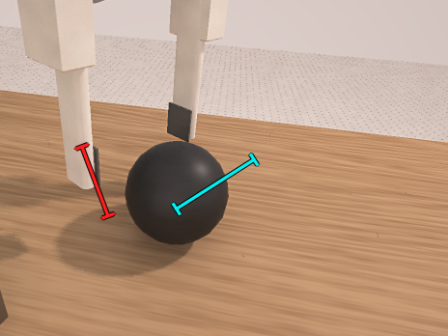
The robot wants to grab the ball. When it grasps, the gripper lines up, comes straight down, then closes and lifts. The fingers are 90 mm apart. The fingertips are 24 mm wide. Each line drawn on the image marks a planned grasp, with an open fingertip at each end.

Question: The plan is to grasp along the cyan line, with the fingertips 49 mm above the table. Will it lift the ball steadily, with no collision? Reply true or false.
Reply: false
